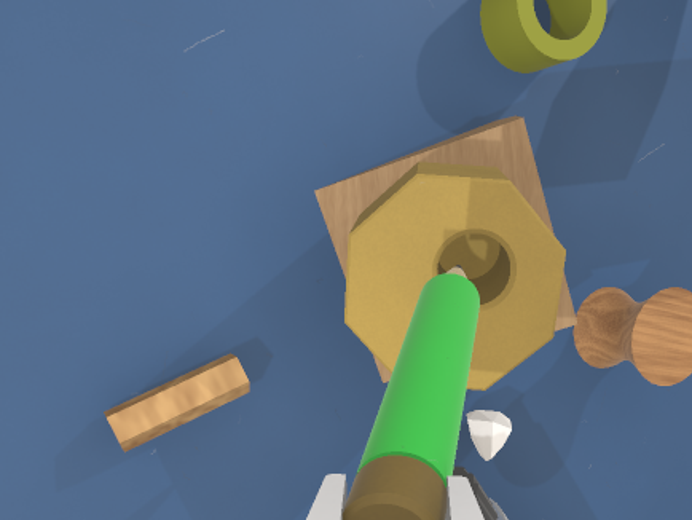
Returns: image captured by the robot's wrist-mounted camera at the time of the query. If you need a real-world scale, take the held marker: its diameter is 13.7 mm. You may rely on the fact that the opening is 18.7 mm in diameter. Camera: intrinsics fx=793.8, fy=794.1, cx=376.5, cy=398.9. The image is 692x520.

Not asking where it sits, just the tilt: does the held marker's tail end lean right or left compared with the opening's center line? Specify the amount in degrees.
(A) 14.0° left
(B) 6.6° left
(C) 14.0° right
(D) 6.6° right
B
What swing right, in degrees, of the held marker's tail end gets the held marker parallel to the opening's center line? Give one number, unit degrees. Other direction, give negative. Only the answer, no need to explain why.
6.6
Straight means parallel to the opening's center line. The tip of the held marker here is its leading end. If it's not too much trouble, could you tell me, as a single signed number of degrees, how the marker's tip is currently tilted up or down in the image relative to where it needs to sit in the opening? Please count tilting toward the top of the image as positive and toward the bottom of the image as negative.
+7.2°
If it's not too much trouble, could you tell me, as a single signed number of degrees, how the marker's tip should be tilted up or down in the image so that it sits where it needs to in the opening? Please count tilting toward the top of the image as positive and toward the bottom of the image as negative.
-7.2°
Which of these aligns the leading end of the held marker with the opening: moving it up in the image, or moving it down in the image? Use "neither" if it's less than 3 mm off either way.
neither
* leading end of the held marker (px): [458, 267]
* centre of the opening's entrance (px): [474, 271]
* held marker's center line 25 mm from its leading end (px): [449, 303]
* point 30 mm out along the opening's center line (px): [481, 299]
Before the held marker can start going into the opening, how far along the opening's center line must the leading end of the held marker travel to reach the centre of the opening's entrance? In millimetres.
Hard to tell when looking along the axis: roughly 0 to 10 mm. A look from the side would help.
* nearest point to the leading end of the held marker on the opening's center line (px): [474, 272]
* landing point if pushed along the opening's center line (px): [458, 266]
